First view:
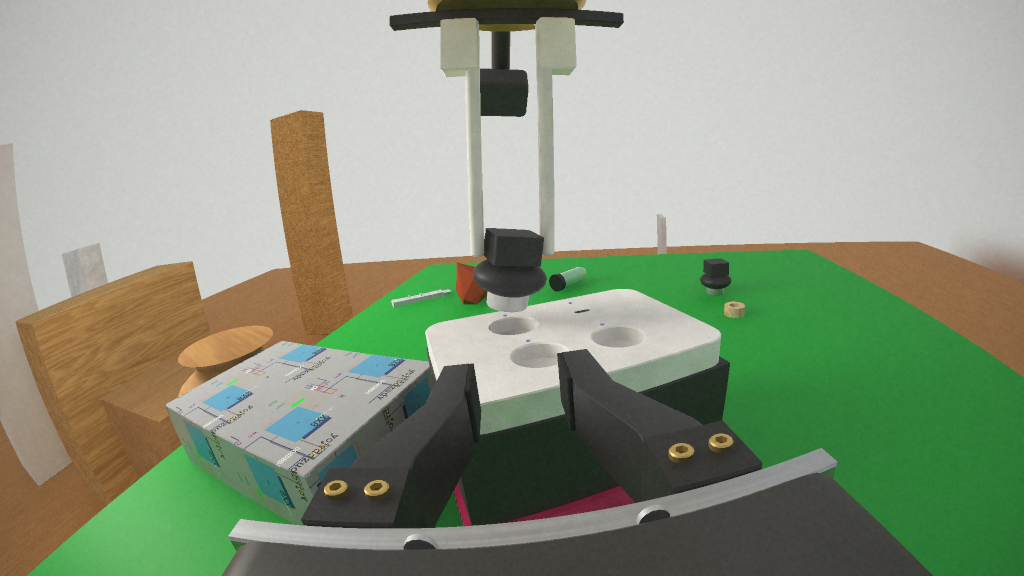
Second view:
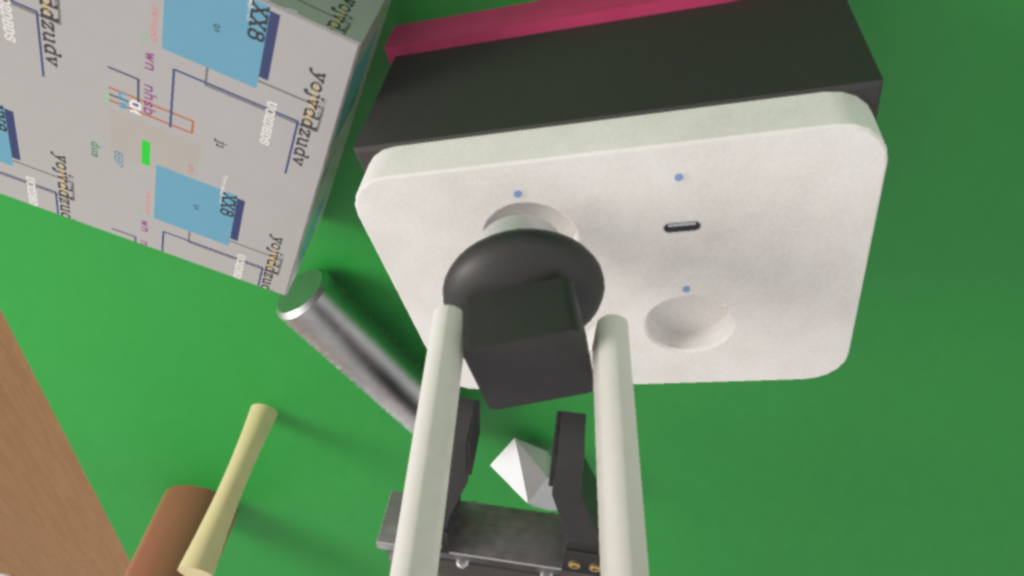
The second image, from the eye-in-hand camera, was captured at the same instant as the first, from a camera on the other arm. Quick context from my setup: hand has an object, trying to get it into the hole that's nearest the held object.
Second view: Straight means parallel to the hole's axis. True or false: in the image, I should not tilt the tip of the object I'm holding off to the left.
True
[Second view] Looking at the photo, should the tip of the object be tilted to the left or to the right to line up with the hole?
To the right.
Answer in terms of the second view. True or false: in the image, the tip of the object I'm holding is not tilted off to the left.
False
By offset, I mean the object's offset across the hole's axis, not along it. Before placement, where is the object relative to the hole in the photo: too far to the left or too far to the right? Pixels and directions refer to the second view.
It's too far to the left.
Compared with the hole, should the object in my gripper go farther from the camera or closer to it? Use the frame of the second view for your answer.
It should go farther from the camera.
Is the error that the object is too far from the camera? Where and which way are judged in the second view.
No
